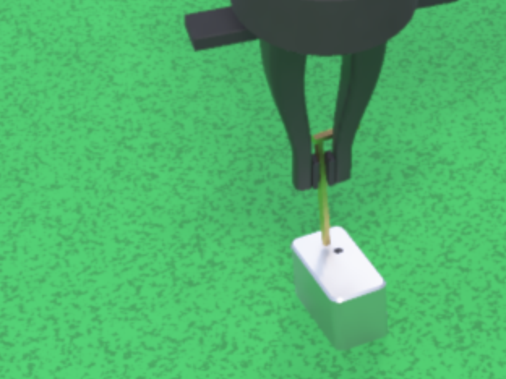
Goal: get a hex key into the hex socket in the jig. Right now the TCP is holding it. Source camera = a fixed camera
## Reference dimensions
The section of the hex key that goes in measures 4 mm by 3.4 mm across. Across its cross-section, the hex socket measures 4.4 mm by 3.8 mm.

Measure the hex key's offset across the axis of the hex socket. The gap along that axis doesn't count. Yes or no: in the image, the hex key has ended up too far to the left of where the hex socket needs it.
Yes
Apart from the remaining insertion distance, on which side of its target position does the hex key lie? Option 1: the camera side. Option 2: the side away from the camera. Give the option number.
2
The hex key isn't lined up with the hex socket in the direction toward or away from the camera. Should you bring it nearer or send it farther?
Nearer
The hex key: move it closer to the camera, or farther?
Closer
